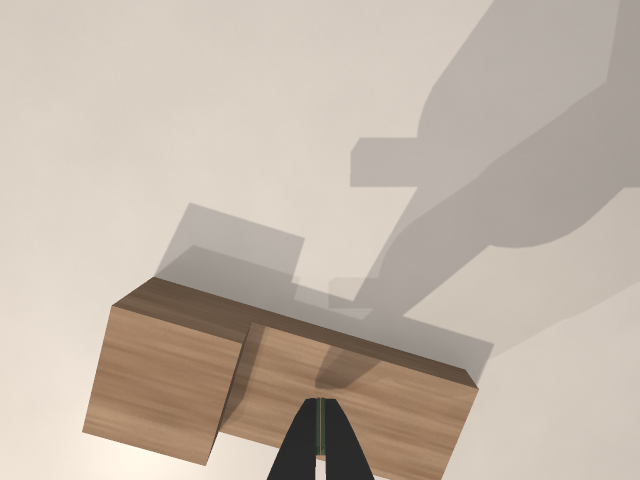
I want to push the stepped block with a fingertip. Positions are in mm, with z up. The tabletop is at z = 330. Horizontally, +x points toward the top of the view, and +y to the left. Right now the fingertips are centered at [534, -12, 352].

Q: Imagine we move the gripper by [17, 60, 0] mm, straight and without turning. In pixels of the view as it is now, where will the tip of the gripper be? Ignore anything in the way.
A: [169, 361]

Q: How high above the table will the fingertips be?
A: 22 mm

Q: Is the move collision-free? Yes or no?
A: No
